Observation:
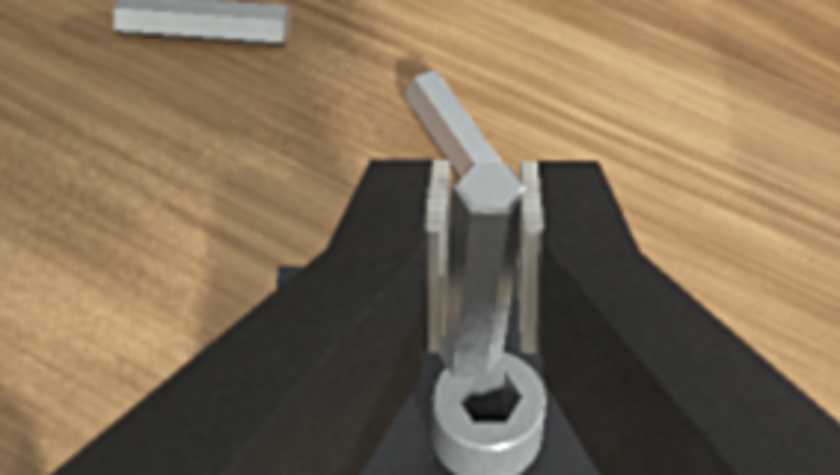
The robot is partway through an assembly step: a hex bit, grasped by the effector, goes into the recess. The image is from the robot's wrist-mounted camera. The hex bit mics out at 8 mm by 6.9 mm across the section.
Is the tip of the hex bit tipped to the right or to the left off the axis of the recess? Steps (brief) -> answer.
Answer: Tip at [469, 354]
30 mm back along its center line: [489, 194]
If it were straight, that would be at [479, 194]
The difference has a component of 10.0 px to the right
At about 9.27 px/mm, that's 10.0 / 9.27 = 1.1 mm
Its top leans asin(1.1 / 30) = 2° that way, so its tip points to the left
So: Left
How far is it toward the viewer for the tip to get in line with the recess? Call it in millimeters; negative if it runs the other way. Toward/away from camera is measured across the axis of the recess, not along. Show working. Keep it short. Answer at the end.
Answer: Tip at [469, 354], recess at [489, 396]
Gap along the axis ≈ 6.2 mm
Pushed straight in, it lands at [467, 383]
Its miss has a component of 12.0 px away from the viewer
Scale that way ≈ 7.07 px/mm
Offset = 12.0 / 7.07 = 1.7 mm
So: +1.7
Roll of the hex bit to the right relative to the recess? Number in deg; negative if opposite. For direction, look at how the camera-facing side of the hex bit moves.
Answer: -2
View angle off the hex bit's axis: 34 degrees
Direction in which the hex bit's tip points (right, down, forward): [-0.10, 0.75, 0.65]
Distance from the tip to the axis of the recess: 3.3 mm
